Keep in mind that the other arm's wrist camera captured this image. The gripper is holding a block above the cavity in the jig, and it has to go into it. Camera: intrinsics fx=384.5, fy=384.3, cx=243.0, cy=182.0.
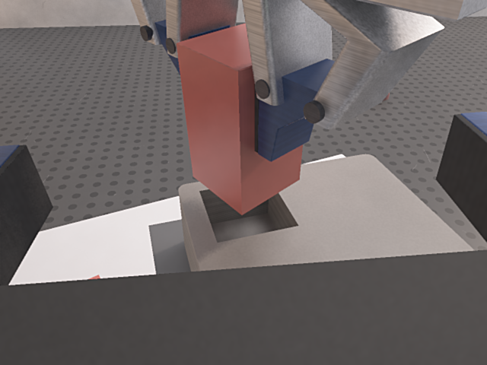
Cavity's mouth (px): (246, 207)
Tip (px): (245, 178)
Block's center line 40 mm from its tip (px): (243, 66)
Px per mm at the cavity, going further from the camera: 1.8
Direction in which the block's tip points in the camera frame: [0.02, 0.78, 0.63]
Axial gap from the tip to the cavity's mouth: 12 mm
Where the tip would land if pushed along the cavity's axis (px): (245, 204)
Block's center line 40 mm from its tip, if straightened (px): (247, 63)

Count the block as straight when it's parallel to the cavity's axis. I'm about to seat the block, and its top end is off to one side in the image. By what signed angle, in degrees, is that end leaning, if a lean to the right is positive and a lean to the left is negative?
-2°

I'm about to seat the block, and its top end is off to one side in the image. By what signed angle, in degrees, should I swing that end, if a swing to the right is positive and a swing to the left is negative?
2°

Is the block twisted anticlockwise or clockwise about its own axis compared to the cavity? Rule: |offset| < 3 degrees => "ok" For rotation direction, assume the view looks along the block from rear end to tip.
Anticlockwise

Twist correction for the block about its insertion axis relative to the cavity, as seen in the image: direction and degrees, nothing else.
clockwise 24°

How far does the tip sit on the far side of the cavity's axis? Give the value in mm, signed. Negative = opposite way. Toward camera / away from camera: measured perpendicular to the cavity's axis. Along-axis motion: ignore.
1

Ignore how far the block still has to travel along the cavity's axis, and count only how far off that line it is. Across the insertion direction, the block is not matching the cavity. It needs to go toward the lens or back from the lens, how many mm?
Toward the lens, 1 mm.

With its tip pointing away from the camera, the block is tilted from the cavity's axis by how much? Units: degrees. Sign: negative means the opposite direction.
3
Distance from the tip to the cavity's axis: 1 mm
